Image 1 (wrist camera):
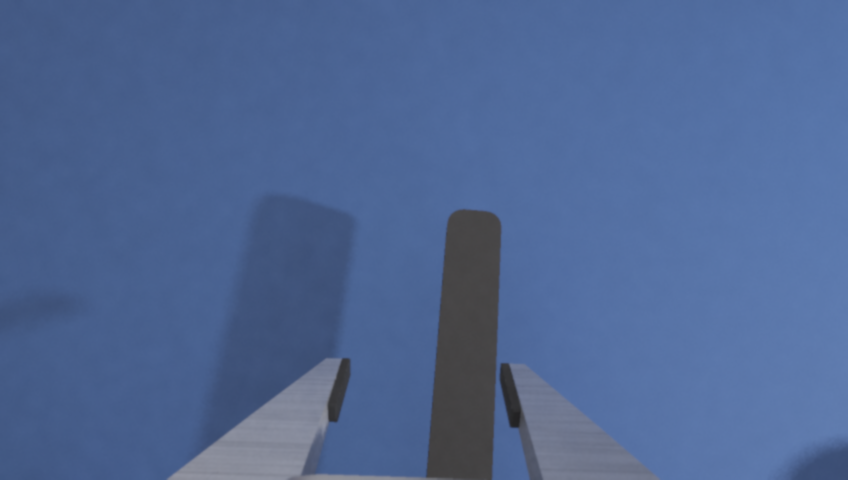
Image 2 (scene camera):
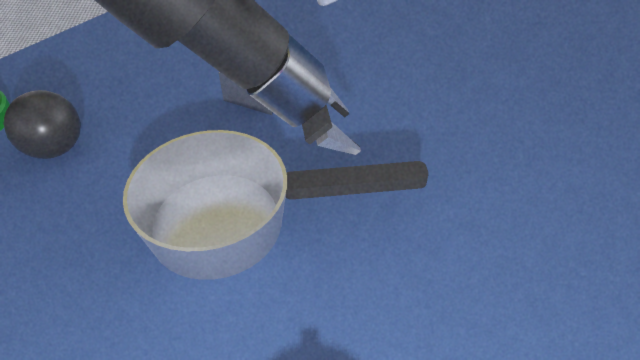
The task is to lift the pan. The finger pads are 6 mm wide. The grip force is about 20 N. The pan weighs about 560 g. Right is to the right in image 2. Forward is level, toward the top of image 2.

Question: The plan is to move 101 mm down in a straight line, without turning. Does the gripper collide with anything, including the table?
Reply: Yes
